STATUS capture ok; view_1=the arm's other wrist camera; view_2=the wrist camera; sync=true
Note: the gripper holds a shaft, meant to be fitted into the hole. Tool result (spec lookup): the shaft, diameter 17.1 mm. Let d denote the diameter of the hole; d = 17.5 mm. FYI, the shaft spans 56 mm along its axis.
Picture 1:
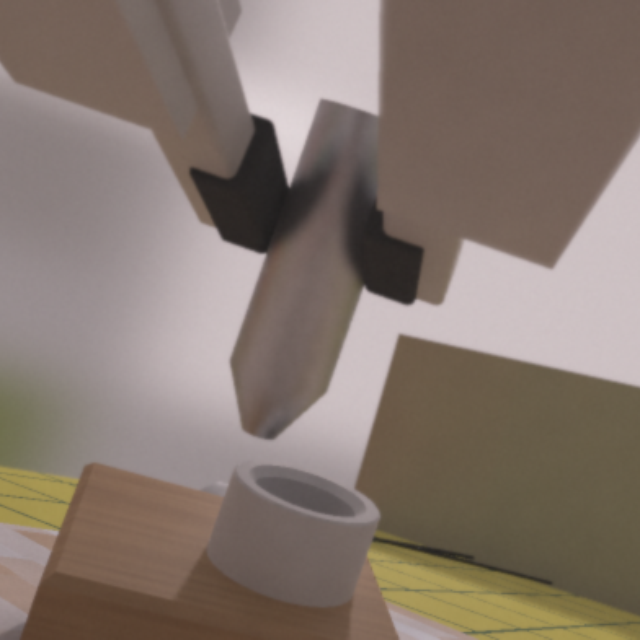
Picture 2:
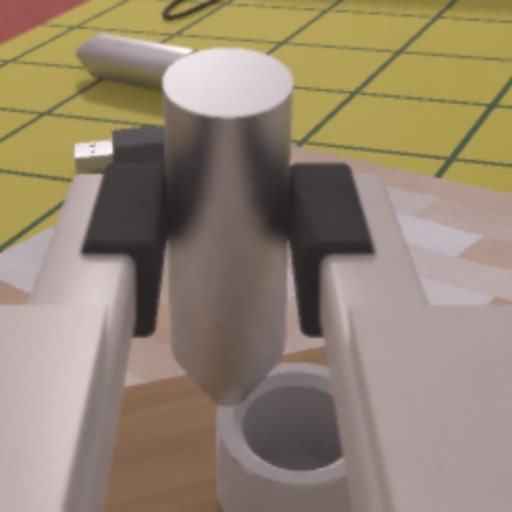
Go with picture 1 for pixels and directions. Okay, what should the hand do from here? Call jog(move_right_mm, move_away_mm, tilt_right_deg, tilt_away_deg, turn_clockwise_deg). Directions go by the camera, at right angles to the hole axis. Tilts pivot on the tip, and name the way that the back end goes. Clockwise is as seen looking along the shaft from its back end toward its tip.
jog(10.9, -0.7, 0, 0, 0)
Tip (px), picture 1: (258, 433)
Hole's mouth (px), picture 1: (308, 490)
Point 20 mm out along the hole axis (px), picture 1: (347, 377)
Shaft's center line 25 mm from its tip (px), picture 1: (307, 292)
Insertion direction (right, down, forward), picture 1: [-0.33, 0.94, 0.02]
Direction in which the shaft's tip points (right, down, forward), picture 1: [-0.33, 0.94, 0.02]
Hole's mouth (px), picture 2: (298, 419)
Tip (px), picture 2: (227, 392)
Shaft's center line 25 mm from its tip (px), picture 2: (227, 264)
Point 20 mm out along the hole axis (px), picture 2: (302, 321)
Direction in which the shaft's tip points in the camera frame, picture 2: [0.00, 0.88, 0.48]
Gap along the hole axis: 6.2 mm
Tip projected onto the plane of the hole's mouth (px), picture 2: (227, 422)
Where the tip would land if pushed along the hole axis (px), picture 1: (246, 468)
